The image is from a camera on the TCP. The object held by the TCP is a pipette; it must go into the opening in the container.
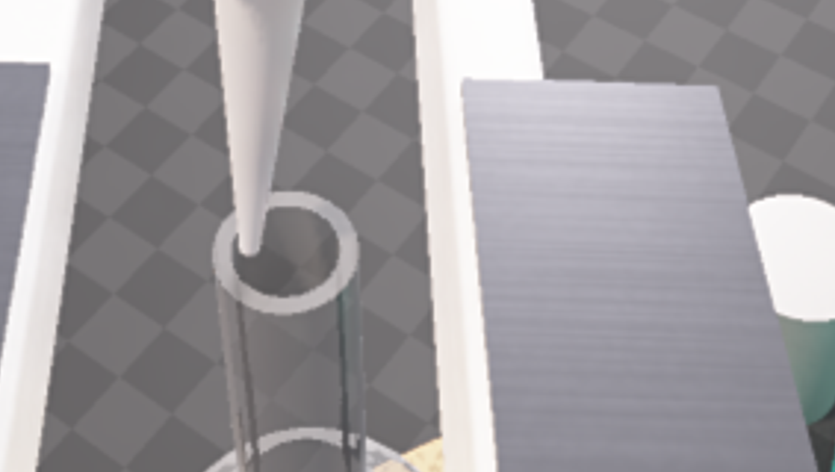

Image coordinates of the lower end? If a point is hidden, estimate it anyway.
[249, 247]

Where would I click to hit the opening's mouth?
[285, 250]

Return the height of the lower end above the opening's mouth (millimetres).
1.7 mm

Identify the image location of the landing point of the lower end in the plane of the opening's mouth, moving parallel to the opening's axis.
[250, 256]

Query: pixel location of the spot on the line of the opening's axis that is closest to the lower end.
[284, 241]

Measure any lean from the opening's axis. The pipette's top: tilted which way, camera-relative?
Away from the camera.

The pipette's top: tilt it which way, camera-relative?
Toward the camera.

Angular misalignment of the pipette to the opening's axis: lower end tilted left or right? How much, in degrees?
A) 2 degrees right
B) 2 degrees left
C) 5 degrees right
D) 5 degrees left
D

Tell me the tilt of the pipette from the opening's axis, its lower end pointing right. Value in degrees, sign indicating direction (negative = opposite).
-5

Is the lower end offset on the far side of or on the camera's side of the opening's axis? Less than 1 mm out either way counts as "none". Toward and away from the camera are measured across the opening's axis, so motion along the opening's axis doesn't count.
none

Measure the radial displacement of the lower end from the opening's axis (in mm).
4.3 mm
